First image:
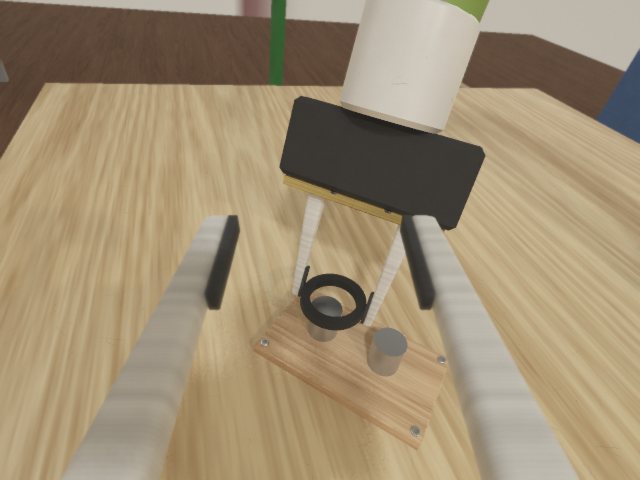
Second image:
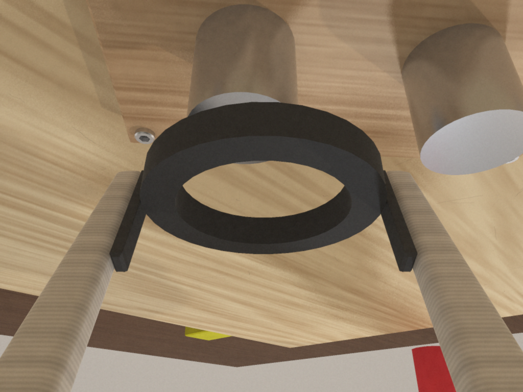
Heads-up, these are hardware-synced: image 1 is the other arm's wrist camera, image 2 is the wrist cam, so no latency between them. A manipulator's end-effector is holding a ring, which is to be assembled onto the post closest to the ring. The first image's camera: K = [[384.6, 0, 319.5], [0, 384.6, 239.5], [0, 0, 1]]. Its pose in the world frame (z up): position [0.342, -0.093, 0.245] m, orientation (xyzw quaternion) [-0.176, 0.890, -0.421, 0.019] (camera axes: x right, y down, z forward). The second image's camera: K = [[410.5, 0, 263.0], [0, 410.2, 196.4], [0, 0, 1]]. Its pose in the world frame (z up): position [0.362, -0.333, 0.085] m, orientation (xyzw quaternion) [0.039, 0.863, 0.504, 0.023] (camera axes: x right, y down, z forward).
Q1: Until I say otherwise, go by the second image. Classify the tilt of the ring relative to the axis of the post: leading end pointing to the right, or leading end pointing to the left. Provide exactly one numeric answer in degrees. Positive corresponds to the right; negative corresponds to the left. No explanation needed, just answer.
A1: 0
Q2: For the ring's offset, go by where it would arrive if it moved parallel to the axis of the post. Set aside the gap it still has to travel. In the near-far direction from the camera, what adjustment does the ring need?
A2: Move it nearer the camera.
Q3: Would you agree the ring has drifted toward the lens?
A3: No
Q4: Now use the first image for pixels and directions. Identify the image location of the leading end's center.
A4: [332, 303]
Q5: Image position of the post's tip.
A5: [326, 308]
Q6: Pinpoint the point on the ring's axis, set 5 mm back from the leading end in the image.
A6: [333, 298]
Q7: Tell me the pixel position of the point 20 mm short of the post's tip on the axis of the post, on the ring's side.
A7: [330, 289]
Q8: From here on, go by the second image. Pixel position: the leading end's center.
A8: [263, 180]
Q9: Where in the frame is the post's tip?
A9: [242, 132]
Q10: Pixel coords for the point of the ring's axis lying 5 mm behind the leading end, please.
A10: [263, 202]
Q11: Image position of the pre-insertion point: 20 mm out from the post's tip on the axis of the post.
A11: [240, 222]
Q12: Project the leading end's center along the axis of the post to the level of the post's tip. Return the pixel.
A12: [263, 139]
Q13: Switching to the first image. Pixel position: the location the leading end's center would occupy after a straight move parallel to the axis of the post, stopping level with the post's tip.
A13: [330, 312]
